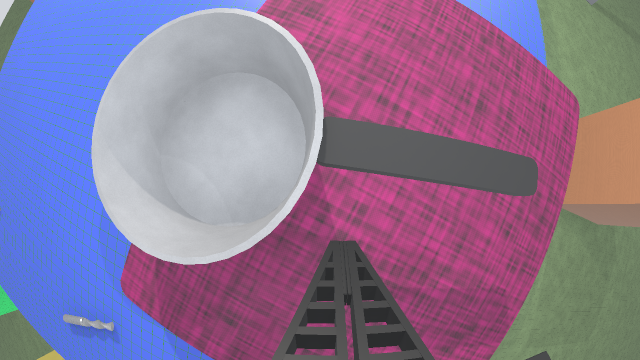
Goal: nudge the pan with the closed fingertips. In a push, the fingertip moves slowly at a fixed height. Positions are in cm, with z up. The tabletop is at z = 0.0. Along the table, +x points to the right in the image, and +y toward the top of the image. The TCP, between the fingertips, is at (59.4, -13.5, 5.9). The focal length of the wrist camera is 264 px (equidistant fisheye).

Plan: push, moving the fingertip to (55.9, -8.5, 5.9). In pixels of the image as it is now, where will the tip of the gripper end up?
(269, 142)

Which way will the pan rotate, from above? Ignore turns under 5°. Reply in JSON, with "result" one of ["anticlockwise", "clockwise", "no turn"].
{"result": "anticlockwise"}
